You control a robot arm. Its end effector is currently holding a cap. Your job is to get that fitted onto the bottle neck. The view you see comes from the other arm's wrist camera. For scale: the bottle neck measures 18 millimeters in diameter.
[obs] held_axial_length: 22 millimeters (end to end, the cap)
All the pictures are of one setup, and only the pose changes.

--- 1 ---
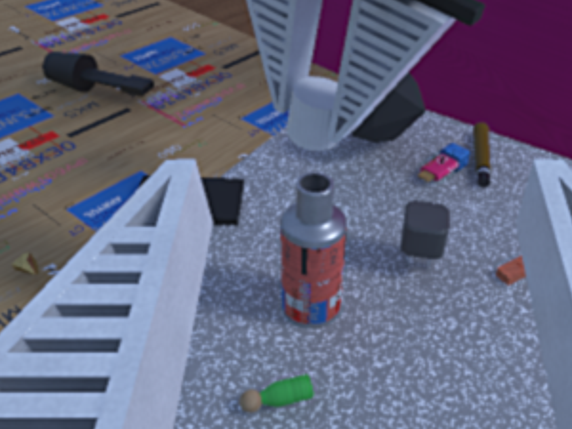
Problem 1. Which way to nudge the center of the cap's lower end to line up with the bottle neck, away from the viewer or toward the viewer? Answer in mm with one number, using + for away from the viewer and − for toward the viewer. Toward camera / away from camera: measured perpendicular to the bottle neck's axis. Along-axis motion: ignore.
-4

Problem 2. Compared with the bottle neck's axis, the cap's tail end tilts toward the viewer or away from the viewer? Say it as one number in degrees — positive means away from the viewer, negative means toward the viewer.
-4

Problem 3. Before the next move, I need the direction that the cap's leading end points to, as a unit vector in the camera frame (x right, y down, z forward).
[-0.20, 0.69, 0.69]

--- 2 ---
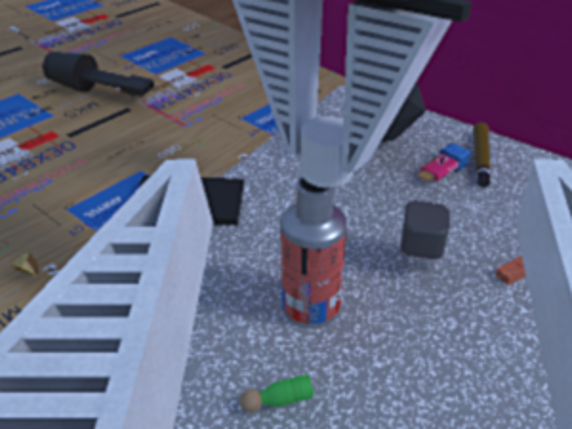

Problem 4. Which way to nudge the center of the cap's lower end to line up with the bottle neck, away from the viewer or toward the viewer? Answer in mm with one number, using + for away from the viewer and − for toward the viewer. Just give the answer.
3

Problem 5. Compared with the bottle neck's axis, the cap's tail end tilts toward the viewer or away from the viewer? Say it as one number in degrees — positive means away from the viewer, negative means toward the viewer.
-1

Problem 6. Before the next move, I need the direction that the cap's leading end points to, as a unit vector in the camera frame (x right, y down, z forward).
[-0.09, 0.75, 0.66]

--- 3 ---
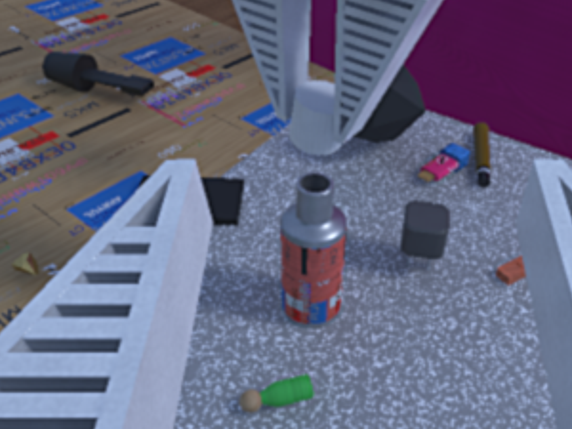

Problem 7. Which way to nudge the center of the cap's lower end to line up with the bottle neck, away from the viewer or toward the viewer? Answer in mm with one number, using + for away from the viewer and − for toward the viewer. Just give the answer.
-2

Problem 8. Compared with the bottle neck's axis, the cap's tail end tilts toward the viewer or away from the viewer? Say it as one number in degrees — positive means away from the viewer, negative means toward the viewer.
-5

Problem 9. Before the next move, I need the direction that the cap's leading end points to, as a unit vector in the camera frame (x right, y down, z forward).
[-0.20, 0.68, 0.70]

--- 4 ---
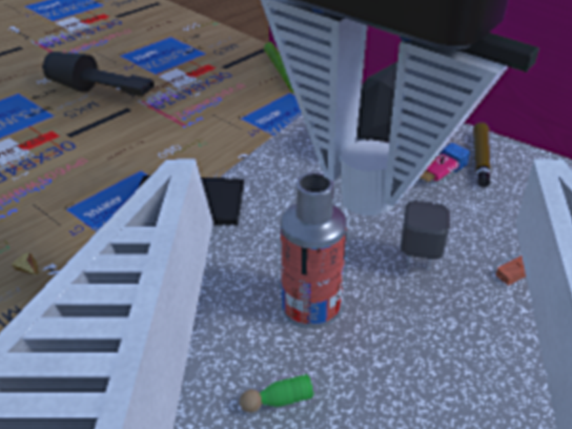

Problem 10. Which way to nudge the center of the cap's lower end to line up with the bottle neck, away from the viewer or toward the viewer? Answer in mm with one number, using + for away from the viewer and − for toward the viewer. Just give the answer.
24

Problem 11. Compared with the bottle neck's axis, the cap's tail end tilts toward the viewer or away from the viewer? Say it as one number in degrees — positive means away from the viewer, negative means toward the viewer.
3

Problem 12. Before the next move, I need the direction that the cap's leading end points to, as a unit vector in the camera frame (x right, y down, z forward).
[0.01, 0.79, 0.61]

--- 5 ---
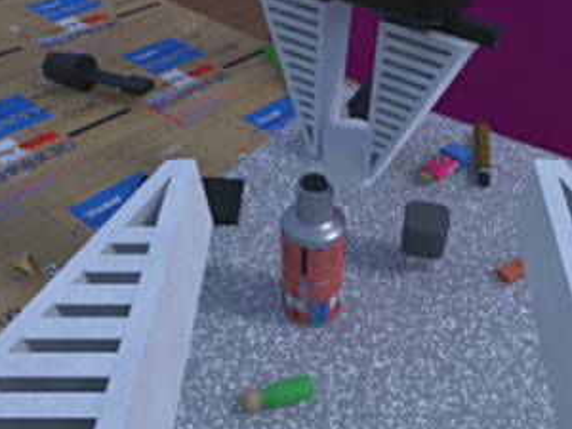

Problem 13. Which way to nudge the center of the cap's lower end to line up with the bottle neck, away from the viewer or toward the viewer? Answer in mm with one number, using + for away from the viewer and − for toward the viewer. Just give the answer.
0

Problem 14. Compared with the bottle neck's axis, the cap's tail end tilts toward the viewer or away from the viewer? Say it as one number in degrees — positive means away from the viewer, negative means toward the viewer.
-6

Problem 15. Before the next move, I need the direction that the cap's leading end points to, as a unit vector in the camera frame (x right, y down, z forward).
[0.01, 0.68, 0.73]
